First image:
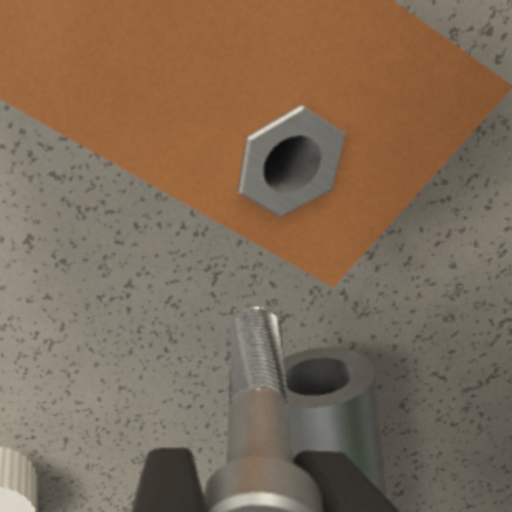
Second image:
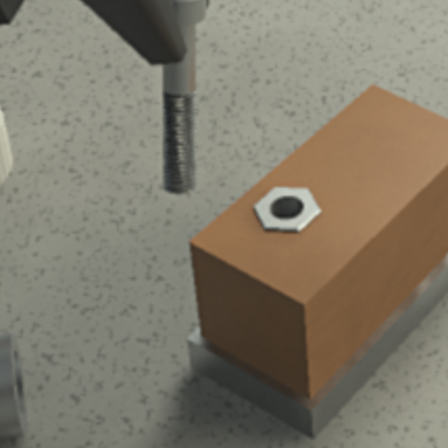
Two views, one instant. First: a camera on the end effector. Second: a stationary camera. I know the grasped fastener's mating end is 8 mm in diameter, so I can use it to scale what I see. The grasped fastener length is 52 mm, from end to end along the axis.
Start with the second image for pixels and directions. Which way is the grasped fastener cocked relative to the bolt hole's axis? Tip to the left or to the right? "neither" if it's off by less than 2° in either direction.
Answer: left

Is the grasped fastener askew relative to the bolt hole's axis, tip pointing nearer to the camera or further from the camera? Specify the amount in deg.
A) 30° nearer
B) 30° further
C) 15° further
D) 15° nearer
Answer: D

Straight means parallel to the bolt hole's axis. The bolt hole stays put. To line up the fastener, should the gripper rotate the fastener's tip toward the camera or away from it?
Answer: Rotate the tip 15° away from the camera.

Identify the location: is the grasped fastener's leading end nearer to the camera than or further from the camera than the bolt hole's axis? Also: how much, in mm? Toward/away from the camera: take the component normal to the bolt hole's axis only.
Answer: 9 mm further

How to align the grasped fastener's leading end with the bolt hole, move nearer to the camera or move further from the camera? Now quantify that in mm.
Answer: 9 mm nearer

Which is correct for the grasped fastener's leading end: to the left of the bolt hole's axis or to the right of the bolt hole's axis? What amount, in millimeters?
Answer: 25 mm left

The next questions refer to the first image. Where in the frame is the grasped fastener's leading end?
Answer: (255, 326)

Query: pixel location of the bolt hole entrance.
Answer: (291, 164)

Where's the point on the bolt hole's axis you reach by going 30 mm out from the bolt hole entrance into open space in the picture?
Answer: (383, 229)

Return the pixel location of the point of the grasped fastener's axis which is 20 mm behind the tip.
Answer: (257, 386)

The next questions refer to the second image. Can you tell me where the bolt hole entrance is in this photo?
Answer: (286, 207)

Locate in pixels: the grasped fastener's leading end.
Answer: (179, 187)

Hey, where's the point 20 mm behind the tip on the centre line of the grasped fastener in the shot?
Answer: (179, 113)

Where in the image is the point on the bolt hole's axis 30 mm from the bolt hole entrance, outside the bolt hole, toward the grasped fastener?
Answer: (280, 116)

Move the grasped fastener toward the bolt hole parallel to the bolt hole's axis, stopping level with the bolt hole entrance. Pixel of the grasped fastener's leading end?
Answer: (180, 196)

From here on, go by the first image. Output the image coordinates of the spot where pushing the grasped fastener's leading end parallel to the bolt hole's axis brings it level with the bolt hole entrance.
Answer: (250, 318)

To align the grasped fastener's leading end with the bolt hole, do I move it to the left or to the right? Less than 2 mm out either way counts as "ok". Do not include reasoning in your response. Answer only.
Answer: ok

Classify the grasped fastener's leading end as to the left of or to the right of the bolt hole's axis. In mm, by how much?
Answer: 0 mm
